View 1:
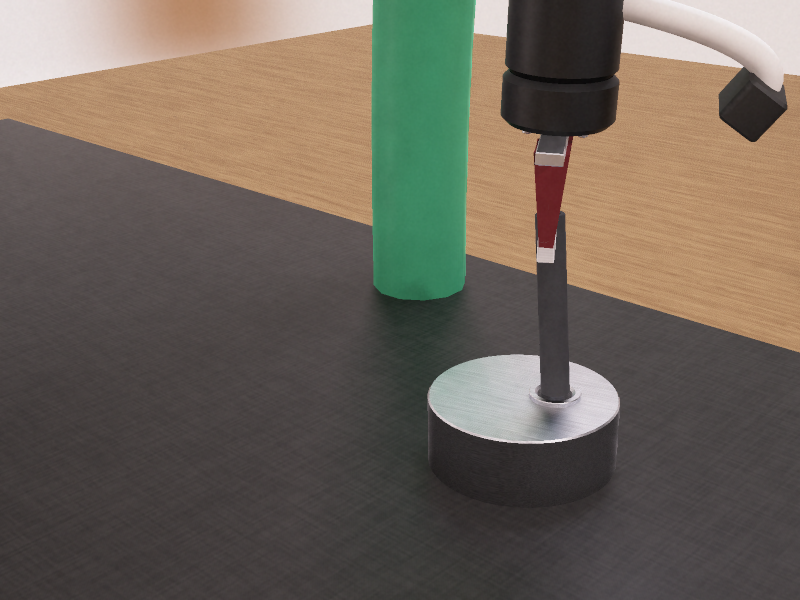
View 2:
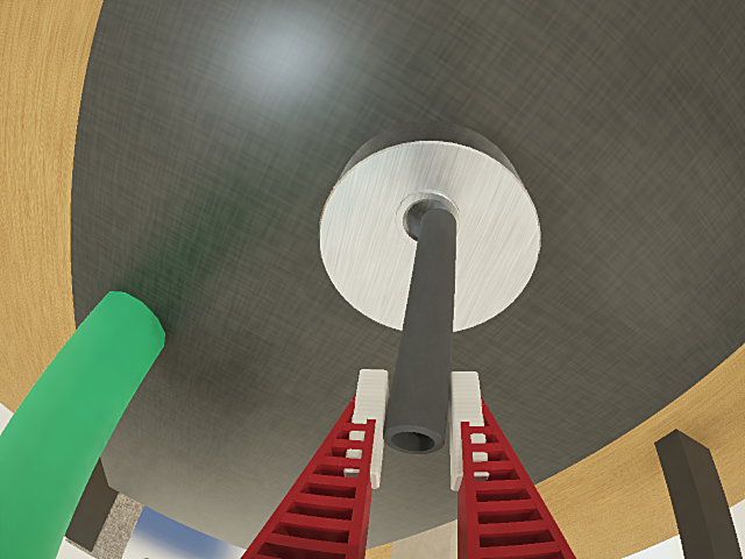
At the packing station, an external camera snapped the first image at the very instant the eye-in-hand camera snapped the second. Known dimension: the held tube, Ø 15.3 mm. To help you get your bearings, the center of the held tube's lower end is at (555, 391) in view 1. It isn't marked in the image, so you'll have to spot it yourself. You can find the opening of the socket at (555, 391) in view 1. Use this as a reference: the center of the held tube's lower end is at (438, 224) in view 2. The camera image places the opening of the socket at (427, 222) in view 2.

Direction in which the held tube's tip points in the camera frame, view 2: [0.18, -0.64, 0.75]
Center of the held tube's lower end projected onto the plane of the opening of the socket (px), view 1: (555, 395)
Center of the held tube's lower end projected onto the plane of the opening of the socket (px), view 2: (438, 221)
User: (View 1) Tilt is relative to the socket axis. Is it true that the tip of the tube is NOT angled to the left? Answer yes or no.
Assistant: yes
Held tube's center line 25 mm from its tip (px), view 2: (435, 260)
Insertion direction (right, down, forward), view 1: [0.01, 0.92, 0.38]
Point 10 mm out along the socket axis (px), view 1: (555, 374)
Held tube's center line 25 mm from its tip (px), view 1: (554, 347)
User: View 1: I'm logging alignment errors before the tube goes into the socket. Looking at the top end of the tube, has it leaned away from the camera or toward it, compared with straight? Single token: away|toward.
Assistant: away
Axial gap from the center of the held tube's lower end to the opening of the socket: 2.4 mm
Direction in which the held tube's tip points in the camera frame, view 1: [0.07, 0.95, 0.31]
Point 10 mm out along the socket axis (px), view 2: (427, 233)
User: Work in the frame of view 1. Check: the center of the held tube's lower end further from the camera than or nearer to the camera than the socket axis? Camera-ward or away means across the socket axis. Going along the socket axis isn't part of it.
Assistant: Nearer
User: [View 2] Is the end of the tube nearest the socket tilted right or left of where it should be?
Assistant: right
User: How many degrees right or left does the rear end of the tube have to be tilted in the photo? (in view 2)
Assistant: 4° right.
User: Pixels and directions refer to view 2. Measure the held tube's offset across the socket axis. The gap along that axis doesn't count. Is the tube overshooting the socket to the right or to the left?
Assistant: right
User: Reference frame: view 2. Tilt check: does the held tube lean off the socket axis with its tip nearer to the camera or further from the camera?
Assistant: Nearer
